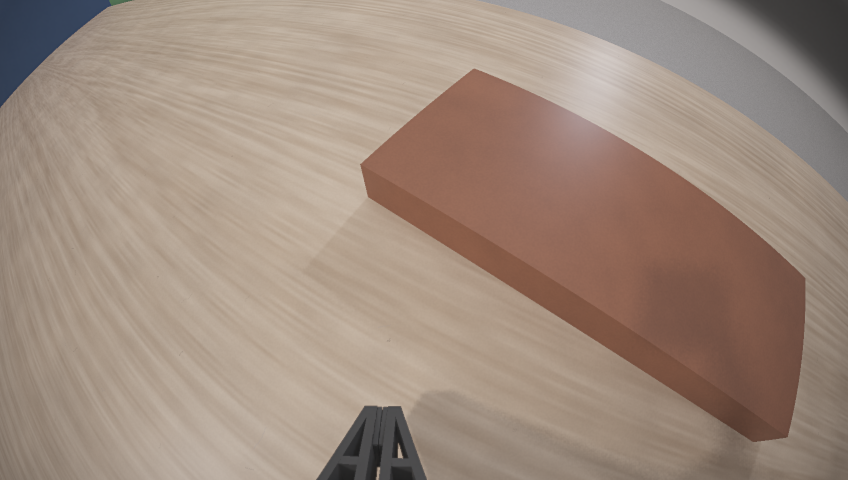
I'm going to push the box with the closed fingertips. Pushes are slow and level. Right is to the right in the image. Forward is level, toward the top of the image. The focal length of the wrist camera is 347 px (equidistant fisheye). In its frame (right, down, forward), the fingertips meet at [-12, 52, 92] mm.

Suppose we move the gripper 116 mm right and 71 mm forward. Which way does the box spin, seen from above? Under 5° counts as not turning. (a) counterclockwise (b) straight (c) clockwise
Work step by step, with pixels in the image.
The push goes from [384, 418] to [663, 216].
In the image, it goes mostly right.
The center of mass is at [634, 241]. Projected to the push's height, it's at [641, 233].
The push's line passes through the center of mass.
Pushing right, through the center of mass, slides it with almost no turn.
Answer: b

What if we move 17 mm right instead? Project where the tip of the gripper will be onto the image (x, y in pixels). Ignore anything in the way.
[442, 419]

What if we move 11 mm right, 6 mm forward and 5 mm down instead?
[421, 400]

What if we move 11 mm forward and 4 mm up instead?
[383, 382]

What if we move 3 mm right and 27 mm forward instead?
[395, 333]
